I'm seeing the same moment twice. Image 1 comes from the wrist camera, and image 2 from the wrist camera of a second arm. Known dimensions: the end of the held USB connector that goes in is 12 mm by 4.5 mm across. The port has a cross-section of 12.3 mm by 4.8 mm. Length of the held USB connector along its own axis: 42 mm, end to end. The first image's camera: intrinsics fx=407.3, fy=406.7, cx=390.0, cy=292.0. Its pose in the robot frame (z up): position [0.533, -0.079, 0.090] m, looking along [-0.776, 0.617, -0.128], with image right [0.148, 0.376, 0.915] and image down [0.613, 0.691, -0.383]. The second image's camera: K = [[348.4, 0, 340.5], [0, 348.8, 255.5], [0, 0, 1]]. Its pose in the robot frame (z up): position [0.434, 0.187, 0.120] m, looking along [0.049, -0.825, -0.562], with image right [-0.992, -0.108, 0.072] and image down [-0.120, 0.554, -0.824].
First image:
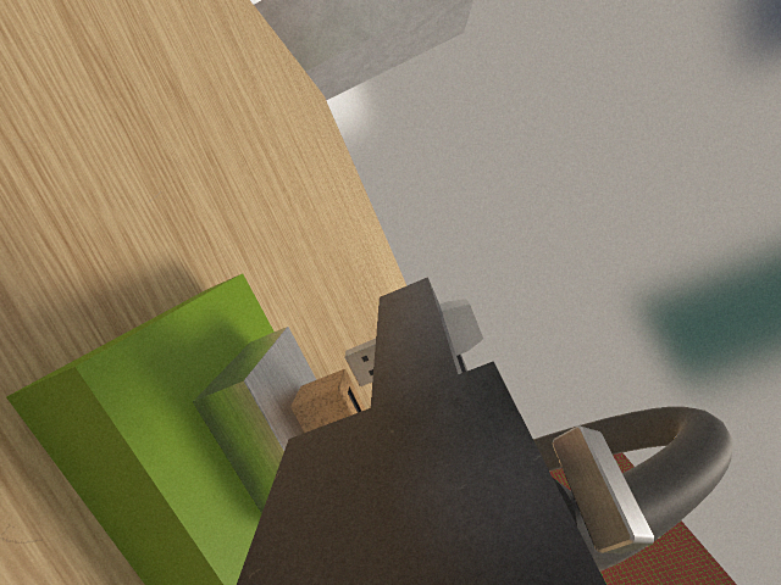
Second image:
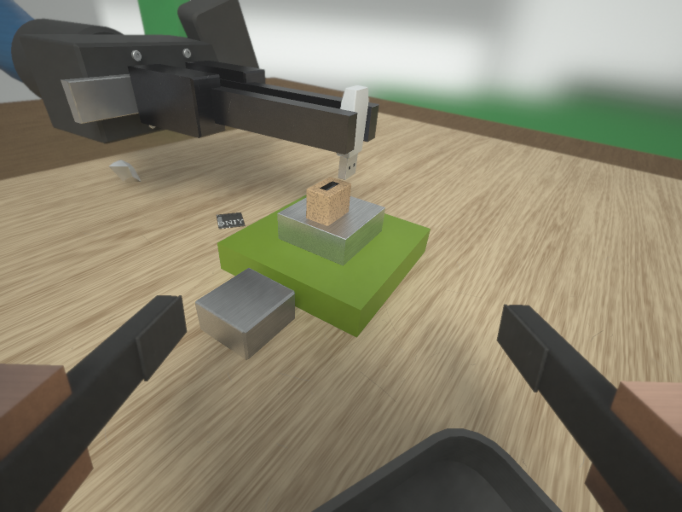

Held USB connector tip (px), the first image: (352, 368)
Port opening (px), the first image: (356, 405)
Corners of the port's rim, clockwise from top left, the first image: (349, 385), (365, 417), (363, 425), (347, 393)
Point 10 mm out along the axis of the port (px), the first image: (385, 394)
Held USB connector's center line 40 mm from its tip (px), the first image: (469, 321)
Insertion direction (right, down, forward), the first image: [-0.91, 0.38, 0.13]
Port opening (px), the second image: (329, 185)
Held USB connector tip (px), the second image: (346, 175)
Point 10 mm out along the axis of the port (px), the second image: (330, 166)
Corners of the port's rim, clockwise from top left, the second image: (318, 188), (332, 181), (339, 183), (326, 190)
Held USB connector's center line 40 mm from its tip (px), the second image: (356, 92)
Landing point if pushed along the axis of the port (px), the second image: (346, 181)
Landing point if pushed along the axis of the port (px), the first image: (343, 372)
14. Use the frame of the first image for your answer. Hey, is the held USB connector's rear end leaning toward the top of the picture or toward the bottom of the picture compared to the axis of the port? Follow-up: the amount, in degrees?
Up, 1°
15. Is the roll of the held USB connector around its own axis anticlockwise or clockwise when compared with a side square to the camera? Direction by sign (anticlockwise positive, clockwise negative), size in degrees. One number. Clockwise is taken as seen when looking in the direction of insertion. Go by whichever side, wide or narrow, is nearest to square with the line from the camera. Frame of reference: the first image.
25
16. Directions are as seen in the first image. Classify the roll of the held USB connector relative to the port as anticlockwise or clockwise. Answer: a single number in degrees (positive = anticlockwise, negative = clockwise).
4
